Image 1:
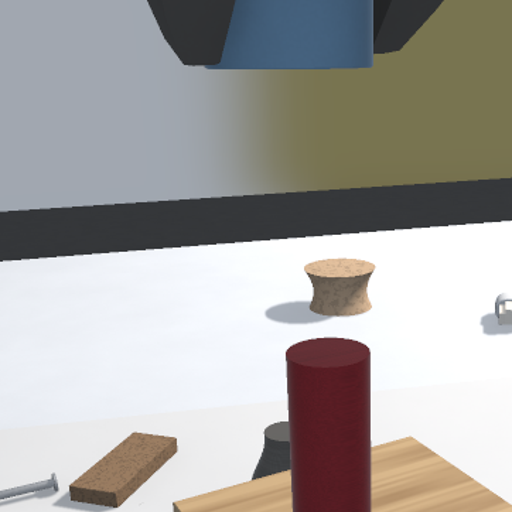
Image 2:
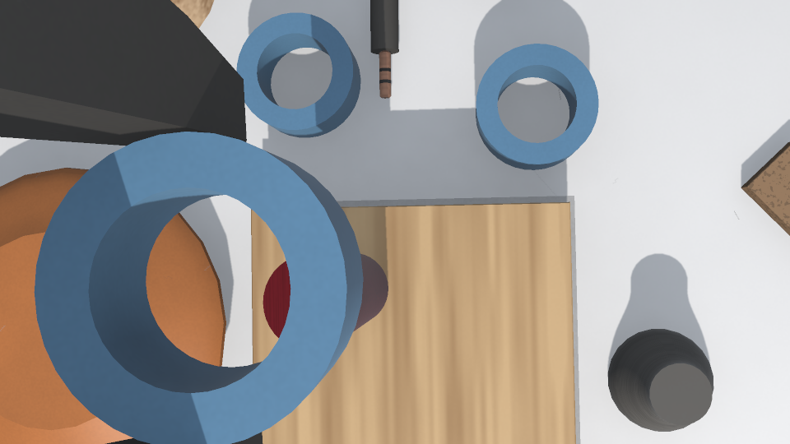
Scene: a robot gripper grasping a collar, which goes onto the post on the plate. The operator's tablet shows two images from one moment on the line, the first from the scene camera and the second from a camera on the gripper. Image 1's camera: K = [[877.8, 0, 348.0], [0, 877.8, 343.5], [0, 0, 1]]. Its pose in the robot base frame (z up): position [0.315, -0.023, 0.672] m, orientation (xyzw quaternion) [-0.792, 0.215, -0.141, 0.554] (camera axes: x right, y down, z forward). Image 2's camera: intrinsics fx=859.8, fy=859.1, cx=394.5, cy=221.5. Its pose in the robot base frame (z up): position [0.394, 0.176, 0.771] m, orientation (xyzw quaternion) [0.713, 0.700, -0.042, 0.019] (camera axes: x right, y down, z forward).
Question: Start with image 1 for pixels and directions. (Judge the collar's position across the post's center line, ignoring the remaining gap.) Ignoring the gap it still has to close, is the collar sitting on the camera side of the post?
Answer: Yes
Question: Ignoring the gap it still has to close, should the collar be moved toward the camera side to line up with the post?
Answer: No
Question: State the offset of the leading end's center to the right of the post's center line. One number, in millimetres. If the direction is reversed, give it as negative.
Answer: -6.4
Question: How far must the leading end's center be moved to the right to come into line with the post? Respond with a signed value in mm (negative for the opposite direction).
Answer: +6.4
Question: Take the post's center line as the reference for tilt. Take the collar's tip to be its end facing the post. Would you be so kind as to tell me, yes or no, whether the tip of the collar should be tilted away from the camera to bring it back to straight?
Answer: Yes
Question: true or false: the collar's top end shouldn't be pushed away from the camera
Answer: true
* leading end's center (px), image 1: (289, 67)
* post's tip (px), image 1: (327, 351)
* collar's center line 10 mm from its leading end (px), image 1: (287, 15)
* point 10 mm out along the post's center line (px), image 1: (326, 310)
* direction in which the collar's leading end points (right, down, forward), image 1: [0.01, 0.95, 0.32]
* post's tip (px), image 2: (310, 302)
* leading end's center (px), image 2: (230, 280)
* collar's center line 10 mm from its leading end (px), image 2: (208, 285)
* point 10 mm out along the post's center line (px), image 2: (301, 305)
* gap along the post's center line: 62.5 mm
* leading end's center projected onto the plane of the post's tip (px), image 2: (317, 269)
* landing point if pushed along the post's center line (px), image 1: (300, 355)
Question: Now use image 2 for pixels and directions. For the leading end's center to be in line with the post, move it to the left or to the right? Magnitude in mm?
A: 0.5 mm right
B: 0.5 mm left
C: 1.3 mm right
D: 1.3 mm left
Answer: D
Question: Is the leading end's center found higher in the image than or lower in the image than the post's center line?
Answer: higher
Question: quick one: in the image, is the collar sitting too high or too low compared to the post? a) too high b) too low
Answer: a
